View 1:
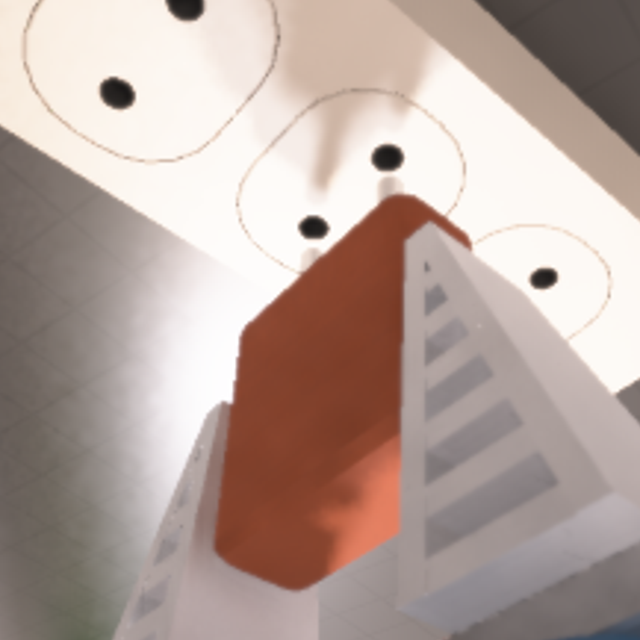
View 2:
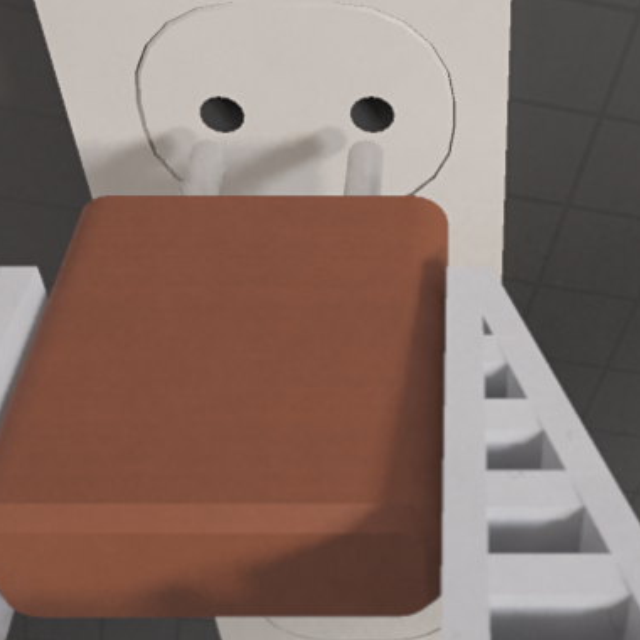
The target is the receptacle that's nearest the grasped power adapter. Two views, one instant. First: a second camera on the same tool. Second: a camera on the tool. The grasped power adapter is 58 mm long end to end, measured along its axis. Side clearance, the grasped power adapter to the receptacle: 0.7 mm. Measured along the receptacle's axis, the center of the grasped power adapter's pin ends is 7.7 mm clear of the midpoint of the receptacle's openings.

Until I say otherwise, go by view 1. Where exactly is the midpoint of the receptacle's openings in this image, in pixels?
[349, 194]
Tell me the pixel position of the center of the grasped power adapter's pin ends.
[350, 221]
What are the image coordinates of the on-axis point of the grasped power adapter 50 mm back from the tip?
[349, 466]
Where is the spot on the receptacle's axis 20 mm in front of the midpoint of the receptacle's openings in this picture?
[348, 271]
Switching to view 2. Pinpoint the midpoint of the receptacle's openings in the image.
[297, 114]
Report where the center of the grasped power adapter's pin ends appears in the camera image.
[288, 151]
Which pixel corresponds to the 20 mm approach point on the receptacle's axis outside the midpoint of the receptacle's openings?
[278, 218]
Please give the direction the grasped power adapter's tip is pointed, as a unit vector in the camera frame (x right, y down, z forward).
[0.00, -0.68, 0.73]
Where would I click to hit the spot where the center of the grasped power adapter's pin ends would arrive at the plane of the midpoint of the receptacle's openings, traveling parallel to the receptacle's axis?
[295, 114]
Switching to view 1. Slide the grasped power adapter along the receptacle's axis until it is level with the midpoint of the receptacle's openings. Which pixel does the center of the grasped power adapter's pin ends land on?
[350, 193]
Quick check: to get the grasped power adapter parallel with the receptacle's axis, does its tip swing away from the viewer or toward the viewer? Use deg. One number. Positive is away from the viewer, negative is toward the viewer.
0
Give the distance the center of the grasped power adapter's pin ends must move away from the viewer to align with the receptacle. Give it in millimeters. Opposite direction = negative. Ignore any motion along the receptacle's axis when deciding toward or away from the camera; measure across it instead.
0
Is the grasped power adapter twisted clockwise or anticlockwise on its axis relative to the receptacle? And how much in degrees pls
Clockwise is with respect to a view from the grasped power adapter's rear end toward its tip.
0°
